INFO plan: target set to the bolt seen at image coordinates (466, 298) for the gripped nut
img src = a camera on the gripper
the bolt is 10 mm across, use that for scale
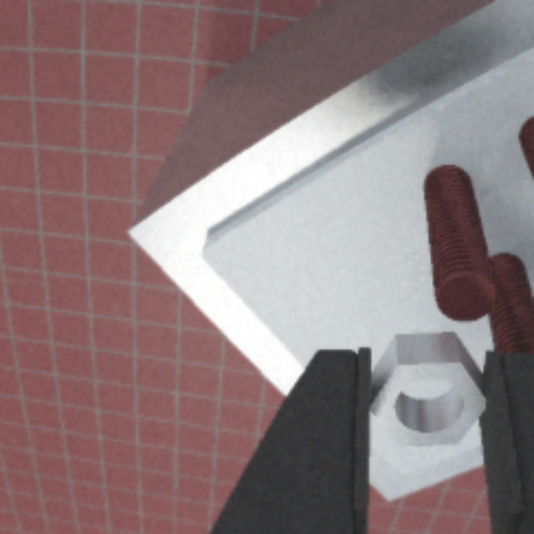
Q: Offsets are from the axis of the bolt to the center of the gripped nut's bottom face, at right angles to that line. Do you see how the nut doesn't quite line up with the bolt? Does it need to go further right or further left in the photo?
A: It needs to go further right.
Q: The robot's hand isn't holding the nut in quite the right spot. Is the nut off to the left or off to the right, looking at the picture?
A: It's off to the left.
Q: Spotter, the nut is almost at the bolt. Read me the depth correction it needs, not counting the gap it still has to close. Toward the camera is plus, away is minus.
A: +11.1 mm
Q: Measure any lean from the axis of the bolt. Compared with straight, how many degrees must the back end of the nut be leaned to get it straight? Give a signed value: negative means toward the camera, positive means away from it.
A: +5.0°
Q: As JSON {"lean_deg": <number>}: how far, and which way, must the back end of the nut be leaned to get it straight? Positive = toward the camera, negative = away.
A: {"lean_deg": -5.0}
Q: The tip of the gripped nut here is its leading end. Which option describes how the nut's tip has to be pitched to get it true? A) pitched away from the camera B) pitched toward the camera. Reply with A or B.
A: B
